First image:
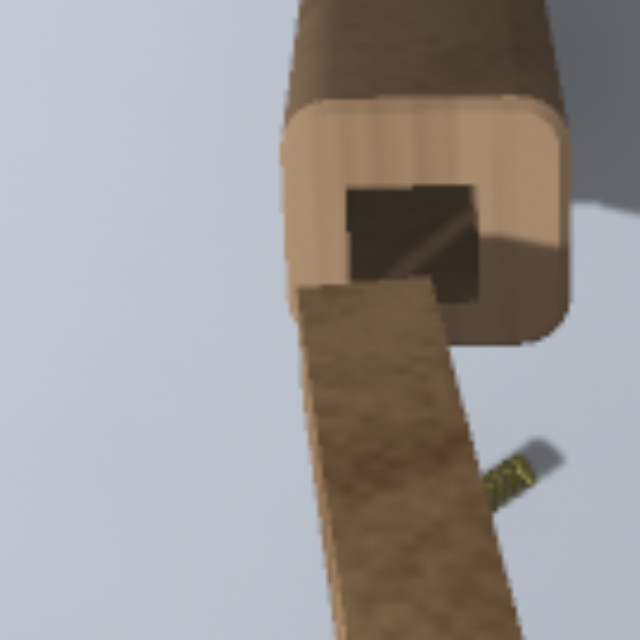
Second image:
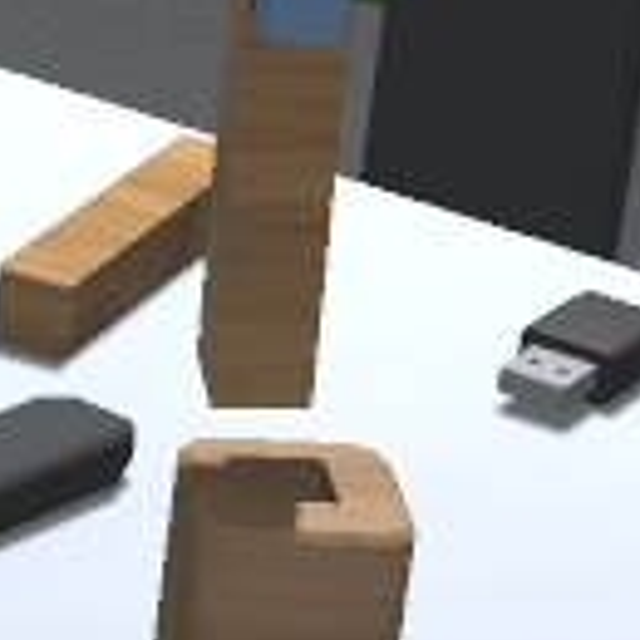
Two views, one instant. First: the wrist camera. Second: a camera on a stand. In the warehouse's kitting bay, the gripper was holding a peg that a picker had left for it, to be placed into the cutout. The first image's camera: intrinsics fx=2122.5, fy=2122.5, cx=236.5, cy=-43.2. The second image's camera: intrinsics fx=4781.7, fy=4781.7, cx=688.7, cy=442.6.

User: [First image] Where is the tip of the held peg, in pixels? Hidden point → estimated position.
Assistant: x=365, y=336
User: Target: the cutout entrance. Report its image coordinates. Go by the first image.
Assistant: x=412, y=245
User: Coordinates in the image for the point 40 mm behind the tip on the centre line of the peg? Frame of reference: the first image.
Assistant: x=417, y=604
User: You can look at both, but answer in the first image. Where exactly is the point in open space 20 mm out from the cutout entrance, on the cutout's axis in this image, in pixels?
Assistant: x=413, y=342
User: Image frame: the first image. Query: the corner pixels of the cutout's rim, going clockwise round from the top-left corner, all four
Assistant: x=345, y=187, x=477, y=185, x=479, y=302, x=350, y=303
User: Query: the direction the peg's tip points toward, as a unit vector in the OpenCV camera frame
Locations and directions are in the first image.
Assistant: [-0.05, -0.38, 0.92]
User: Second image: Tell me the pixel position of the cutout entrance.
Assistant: x=281, y=479
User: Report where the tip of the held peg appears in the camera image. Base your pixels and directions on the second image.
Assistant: x=253, y=384
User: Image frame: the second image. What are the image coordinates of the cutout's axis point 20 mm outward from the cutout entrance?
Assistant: x=301, y=338
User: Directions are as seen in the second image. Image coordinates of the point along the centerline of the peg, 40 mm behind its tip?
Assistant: x=279, y=111
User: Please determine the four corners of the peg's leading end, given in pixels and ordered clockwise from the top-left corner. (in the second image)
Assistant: x=200, y=360, x=292, y=359, x=307, y=408, x=213, y=409
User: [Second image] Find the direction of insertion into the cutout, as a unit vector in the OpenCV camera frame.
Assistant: [-0.16, 0.90, 0.40]
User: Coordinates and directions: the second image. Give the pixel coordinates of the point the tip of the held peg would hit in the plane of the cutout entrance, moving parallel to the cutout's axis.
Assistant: x=243, y=461
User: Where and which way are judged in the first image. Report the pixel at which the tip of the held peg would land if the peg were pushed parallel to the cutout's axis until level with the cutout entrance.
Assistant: x=367, y=283
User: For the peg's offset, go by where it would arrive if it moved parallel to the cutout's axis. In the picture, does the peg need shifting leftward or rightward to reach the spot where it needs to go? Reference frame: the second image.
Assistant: It needs shifting rightward.
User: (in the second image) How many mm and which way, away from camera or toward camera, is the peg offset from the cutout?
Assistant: 3.8 mm away from the camera.
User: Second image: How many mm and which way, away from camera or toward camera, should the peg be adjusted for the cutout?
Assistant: 3.8 mm toward the camera.
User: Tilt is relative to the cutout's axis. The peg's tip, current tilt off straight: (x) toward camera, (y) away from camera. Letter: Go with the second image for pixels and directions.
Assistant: y
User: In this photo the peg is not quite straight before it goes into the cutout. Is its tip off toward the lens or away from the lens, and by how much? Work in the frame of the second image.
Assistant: Away from the lens, 8°
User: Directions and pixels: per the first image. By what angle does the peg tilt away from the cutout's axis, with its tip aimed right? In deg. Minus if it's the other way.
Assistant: -7
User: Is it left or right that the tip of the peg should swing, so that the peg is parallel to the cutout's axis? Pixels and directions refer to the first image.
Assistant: right
